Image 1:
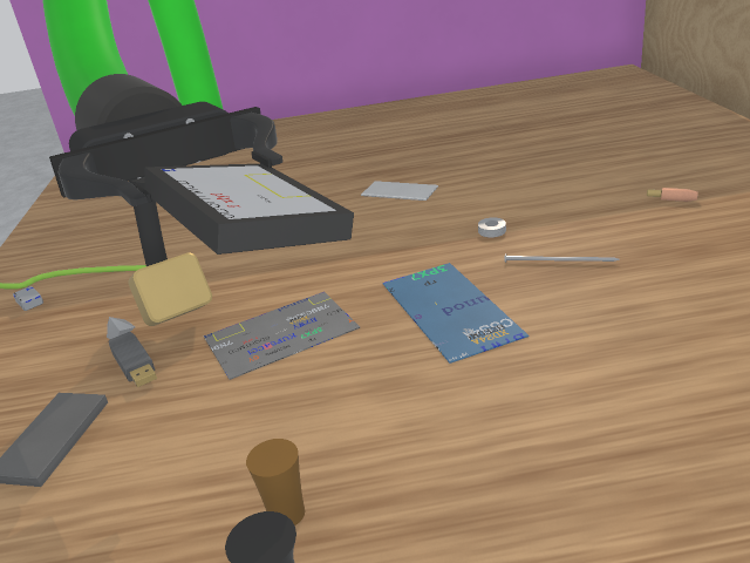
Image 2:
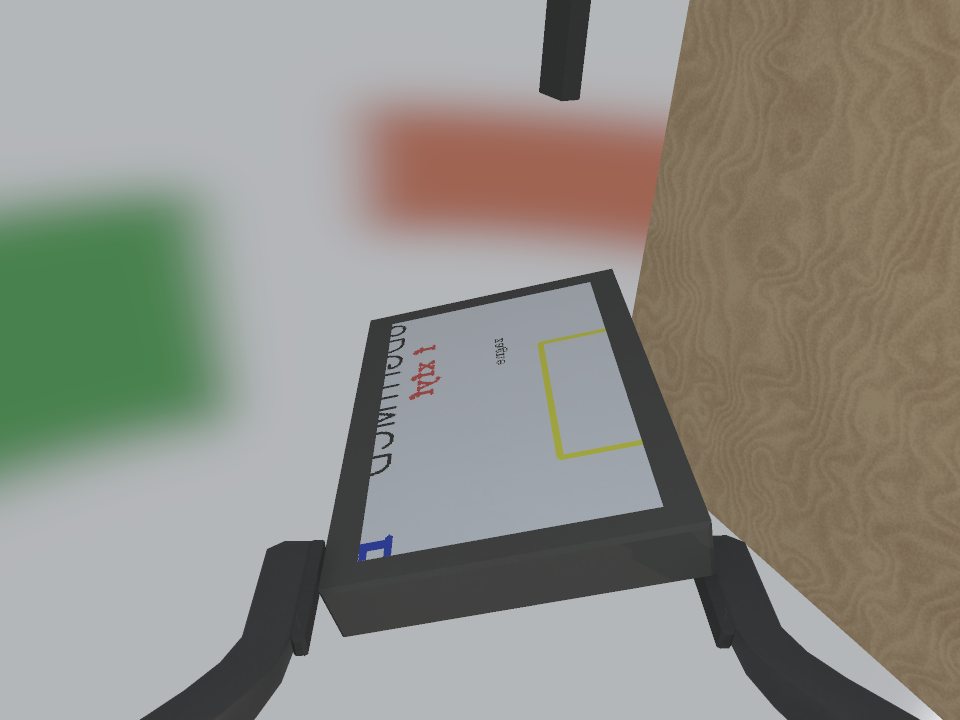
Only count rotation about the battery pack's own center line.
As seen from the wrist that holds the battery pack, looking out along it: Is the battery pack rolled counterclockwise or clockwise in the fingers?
Counterclockwise
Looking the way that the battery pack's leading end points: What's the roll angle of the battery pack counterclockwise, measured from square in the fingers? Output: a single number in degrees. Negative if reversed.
13
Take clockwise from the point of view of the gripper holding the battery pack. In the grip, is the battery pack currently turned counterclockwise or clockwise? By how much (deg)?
13° counterclockwise
